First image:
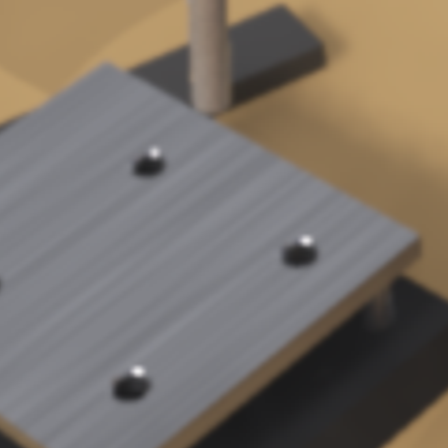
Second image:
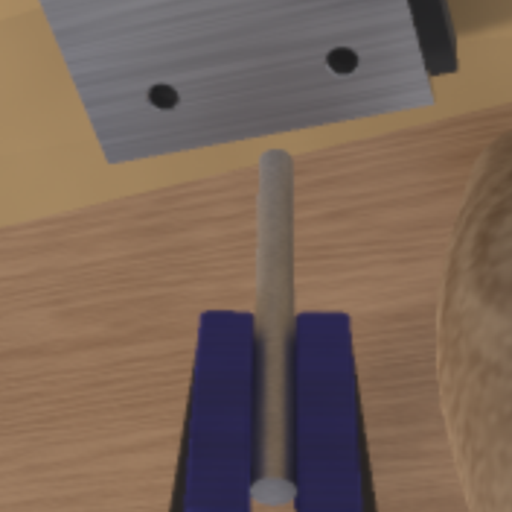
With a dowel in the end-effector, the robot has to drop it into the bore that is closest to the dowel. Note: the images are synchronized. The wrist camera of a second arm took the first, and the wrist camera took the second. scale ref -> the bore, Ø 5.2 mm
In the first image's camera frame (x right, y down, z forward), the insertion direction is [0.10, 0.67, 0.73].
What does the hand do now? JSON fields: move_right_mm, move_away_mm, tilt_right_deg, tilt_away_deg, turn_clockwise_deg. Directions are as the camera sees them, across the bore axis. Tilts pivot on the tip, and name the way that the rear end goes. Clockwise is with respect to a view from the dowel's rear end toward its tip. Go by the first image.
{"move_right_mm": 7.5, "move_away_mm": 1.9, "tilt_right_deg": -8, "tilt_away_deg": 4, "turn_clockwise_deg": 0}
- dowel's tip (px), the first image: (211, 101)
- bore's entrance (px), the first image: (299, 253)
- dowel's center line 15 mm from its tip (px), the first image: (207, 8)
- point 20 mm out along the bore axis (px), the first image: (278, 143)
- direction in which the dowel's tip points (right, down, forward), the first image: [-0.04, 0.65, 0.76]
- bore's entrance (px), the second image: (342, 62)
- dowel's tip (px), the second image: (276, 161)
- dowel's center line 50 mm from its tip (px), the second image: (273, 475)
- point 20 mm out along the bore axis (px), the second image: (334, 128)
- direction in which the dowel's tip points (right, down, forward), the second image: [0.02, -0.57, 0.82]
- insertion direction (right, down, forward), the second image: [0.13, -0.47, 0.87]
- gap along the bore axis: 30.5 mm
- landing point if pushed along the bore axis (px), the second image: (296, 55)
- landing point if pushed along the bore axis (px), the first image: (249, 273)
